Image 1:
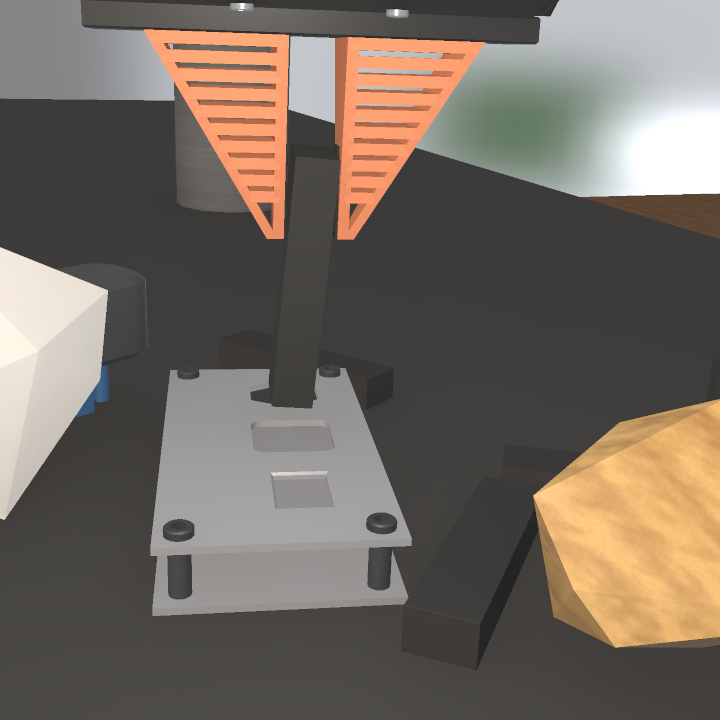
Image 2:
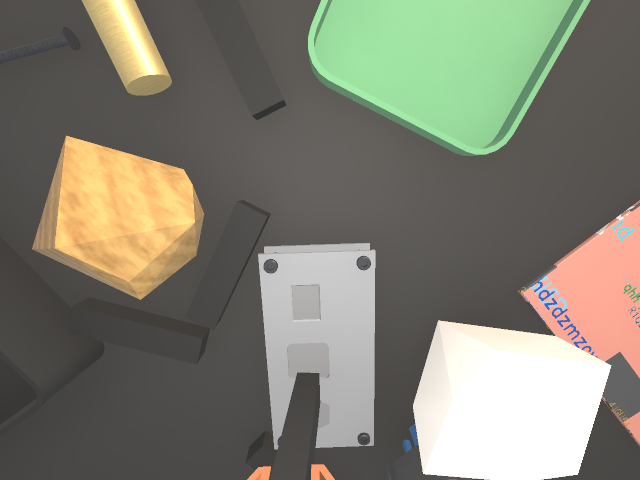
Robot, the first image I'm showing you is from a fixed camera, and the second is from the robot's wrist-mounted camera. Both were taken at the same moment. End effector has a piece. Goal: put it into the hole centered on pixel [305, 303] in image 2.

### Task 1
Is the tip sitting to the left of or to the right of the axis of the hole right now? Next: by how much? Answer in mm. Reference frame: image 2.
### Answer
right, 4.3 mm
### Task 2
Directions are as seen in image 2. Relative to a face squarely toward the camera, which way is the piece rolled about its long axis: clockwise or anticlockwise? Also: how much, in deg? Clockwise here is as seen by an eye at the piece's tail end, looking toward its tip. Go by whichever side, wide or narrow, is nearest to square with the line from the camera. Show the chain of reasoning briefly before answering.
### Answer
Across its tip, its midline runs from (297, 387) to (319, 387)
Square to the camera, that would run from (298, 385) to (319, 389)
So it's rolled about 11° anticlockwise
So: anticlockwise, 11°
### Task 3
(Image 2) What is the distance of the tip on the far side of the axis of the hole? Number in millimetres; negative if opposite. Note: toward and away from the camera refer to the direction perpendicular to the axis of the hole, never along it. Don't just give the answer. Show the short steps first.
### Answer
Image 2: tip at (308, 387), hole at (305, 303)
Image 1: tip at (289, 395), hole at (302, 489)
Let g be the gap along the axis, d the offset away from image 2's camera, and s the offset to the right in image 2
s ≈ 4.3 mm
In image 2 it looks 38.7 mm out along the axis: 0.42 g + 0.91 d - 0.03 s = 38.7
In image 1 it looks 24.5 mm out along the axis: 0.9 g + 0.44 d = 24.5
Solving: g = 8.2 mm, d = 38.9 mm
So: 38.9
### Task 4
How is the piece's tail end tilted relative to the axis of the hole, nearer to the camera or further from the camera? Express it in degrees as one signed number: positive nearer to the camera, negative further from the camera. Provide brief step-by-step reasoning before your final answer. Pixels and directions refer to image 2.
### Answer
If it were straight, the piece would be seen about 40° from end-on
It's seen about 36° from end-on
Its tail end leans 40 - 36 = 4° nearer to the camera, so its tip points further from the camera
So: 4
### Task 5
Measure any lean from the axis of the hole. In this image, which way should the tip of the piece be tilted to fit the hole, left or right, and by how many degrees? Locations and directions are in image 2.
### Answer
Left, 5 degrees
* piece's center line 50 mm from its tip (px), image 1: (309, 210)
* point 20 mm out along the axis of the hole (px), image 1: (304, 407)
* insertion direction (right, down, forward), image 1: [-0.04, 0.95, 0.32]
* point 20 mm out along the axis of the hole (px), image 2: (303, 324)
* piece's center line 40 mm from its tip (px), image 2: (295, 463)
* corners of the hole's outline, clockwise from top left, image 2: (291, 286), (318, 285), (319, 319), (293, 320)
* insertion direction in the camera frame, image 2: [-0.01, -0.22, 0.98]
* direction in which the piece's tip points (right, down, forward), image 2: [0.06, -0.14, 0.99]
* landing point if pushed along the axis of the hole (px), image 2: (309, 376)
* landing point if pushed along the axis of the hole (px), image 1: (289, 423)
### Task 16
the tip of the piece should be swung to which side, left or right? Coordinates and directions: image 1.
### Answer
right
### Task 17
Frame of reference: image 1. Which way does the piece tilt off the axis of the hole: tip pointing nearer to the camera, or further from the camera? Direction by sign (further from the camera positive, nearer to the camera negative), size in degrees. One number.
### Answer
4
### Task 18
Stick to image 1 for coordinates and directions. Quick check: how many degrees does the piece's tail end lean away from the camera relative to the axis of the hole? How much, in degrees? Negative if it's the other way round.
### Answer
-4
